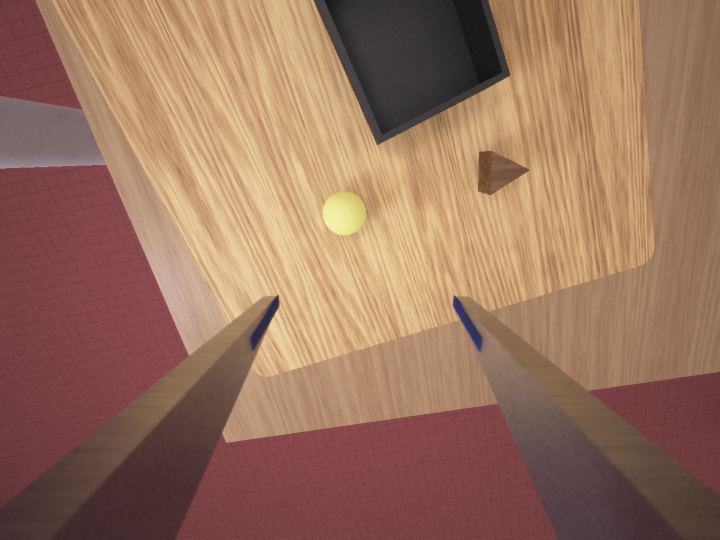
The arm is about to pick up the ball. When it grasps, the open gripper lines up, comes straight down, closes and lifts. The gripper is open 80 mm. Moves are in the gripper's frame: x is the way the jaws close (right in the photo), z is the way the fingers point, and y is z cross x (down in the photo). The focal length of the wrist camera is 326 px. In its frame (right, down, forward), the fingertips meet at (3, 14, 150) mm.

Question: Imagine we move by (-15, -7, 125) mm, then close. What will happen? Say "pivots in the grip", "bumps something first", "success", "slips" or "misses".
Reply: slips

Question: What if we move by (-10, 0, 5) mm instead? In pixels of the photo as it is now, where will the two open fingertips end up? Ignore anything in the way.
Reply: (261, 296) and (429, 296)

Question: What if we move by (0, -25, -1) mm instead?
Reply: (274, 249) and (458, 249)

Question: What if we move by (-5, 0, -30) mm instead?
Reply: (247, 333) and (460, 334)

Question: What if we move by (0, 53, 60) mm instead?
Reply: (307, 333) and (424, 333)
